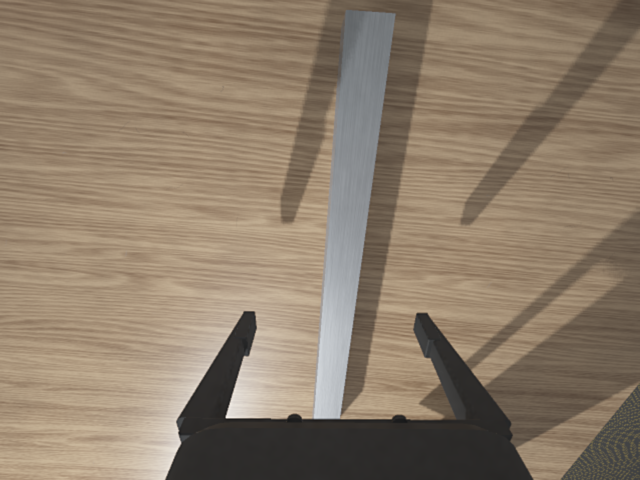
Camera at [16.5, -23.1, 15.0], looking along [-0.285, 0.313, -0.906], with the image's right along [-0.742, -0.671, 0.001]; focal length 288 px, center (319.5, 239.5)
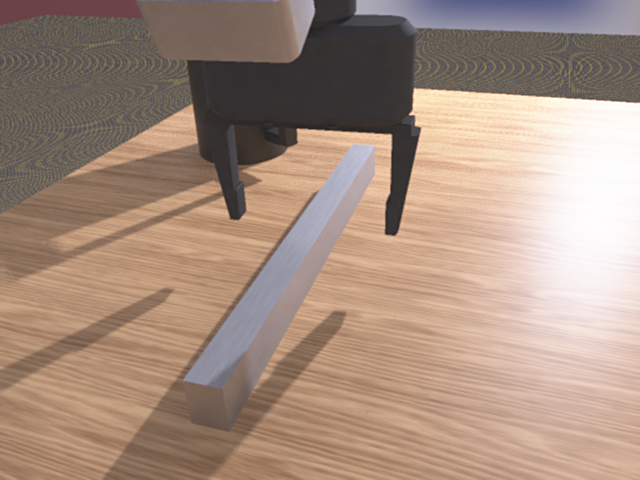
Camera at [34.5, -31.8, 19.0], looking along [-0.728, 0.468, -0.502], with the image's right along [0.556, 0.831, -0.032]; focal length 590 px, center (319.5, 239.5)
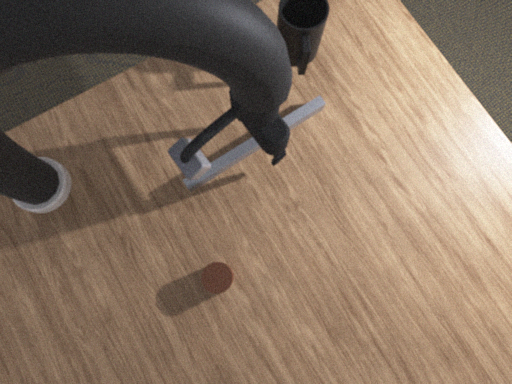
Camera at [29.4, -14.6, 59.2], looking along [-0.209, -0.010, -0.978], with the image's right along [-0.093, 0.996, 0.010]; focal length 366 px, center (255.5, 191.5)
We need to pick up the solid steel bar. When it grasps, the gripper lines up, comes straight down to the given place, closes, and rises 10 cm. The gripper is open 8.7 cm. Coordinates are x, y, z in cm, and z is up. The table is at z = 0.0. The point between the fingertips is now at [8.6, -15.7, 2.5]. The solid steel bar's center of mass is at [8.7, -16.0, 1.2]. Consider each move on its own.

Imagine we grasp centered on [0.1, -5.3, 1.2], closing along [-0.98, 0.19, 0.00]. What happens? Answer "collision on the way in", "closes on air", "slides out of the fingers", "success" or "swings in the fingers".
slides out of the fingers

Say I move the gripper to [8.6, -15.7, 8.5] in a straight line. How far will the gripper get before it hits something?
All the way

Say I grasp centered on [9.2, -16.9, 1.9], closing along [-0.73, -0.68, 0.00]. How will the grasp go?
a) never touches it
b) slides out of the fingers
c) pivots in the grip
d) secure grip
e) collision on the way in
d
